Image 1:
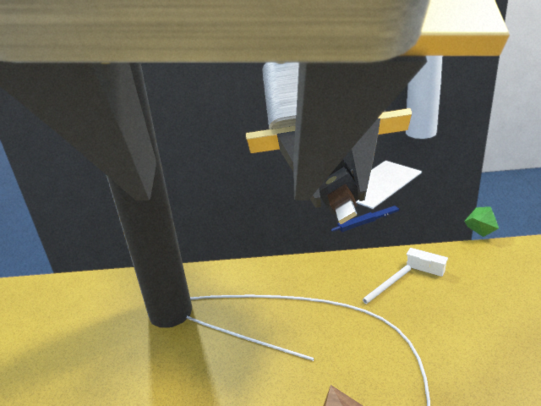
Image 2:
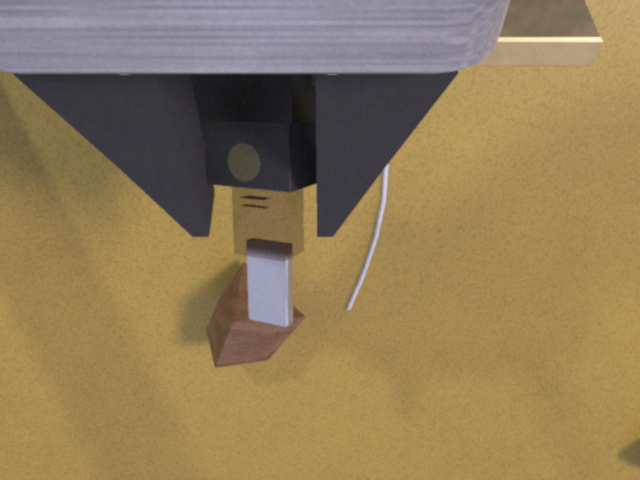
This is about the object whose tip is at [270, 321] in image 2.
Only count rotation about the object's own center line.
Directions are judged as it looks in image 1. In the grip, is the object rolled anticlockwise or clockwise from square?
Anticlockwise
